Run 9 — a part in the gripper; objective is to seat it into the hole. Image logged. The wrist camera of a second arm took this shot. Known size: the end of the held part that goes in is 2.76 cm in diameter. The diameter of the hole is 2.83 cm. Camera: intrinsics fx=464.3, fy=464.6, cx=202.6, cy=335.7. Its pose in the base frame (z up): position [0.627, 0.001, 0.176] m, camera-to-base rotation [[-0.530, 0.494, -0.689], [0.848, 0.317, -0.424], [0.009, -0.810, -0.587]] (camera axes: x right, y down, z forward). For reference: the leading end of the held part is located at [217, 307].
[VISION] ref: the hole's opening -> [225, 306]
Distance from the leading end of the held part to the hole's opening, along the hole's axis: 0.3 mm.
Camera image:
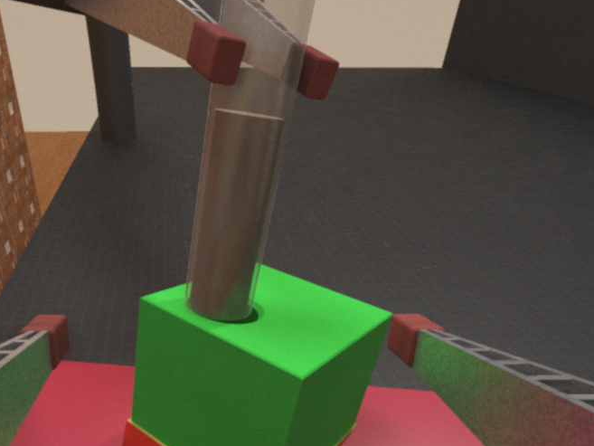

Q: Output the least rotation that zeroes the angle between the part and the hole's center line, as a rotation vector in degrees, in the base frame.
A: [1, 0, 0]

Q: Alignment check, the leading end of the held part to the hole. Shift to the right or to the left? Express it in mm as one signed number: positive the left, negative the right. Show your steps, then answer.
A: Tip at [217, 307], hole at [225, 306]
Gap along the axis ≈ 0.3 mm
Pushed straight in, it lands at [217, 307]
Its miss has a component of 8.0 px to the left
Scale that way ≈ 2.44 px/mm
Offset = 8.0 / 2.44 = 3.3 mm
So: -3.3

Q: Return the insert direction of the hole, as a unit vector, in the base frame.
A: [0.18, -0.03, -0.98]

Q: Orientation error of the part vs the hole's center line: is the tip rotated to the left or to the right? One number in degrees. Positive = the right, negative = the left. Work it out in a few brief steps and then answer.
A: Tip at [217, 307]
50 mm back along its center line: [238, 180]
If it were straight, that would be at [237, 180]
The difference has a component of 0.7 px to the right
At about 2.8 px/mm, that's 0.7 / 2.8 = 0.2 mm
Its tail end leans asin(0.2 / 50) = 0° that way
So: 0

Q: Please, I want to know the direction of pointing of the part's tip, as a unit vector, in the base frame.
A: [0.18, -0.04, -0.98]

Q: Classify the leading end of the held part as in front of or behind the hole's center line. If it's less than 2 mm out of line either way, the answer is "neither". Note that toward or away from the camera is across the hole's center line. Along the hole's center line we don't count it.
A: in front

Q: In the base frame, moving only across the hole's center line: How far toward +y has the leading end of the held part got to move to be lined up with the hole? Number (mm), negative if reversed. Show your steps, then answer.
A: Move to the right ≈ 3.3 mm, along [-0.42, 0.90, -0.10]
Move away from the viewer ≈ 2.9 mm, along [-0.89, -0.43, -0.15]
y: 3.3 × 0.9 + 2.9 × -0.43 = 1.7 mm
So: 1.7

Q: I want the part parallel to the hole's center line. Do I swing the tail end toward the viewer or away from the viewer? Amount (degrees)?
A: away, 1 degree

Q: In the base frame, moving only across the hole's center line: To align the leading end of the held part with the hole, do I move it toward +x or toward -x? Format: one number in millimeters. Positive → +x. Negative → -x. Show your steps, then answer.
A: Move to the right ≈ 3.3 mm, along [-0.42, 0.90, -0.10]
Move away from the viewer ≈ 2.9 mm, along [-0.89, -0.43, -0.15]
x: 3.3 × -0.42 + 2.9 × -0.89 = -4.0 mm
So: -4.0

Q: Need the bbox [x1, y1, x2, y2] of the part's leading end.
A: [187, 294, 247, 321]

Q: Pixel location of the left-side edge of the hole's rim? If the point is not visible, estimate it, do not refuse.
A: [192, 300]

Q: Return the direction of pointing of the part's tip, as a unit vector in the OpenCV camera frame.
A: [-0.13, 0.87, 0.47]

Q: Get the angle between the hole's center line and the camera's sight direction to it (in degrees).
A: 67 degrees

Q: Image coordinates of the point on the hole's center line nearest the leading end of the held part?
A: [225, 305]
